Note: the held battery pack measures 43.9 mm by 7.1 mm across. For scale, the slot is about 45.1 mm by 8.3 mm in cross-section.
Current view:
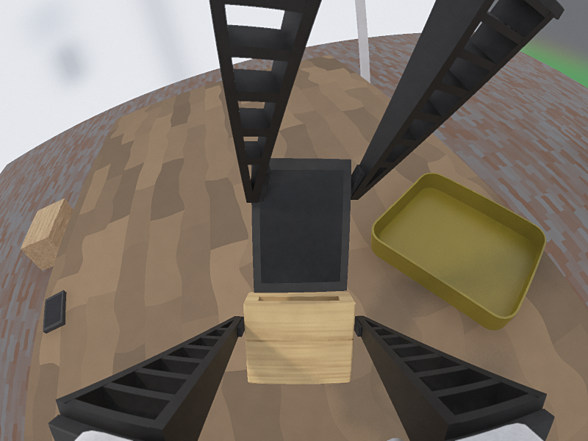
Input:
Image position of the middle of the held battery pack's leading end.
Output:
(300, 289)

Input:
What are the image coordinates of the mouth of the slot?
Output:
(299, 298)

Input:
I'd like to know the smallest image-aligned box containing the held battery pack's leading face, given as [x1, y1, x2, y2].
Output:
[253, 285, 346, 293]

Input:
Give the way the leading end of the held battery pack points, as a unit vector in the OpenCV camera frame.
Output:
[0.00, 0.99, 0.16]

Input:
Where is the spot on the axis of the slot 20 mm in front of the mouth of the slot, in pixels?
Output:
(299, 263)

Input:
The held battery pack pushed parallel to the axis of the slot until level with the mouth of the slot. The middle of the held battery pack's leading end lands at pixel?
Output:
(300, 312)

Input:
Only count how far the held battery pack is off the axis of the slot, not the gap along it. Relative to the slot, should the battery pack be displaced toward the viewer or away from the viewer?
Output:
Away from the viewer

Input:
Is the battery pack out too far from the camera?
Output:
No

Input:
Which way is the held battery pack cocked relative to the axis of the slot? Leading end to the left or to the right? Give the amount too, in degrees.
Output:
0°

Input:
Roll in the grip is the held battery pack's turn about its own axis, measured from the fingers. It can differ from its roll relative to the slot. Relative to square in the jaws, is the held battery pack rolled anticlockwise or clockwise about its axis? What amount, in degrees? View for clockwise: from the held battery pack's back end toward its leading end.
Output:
15° clockwise

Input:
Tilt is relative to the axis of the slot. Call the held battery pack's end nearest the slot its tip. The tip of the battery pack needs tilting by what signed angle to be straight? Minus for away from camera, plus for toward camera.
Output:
+6°

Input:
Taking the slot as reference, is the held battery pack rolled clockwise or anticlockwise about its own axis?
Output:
anticlockwise

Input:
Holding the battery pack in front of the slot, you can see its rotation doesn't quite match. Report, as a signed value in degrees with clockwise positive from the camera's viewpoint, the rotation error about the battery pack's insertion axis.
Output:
-4 degrees
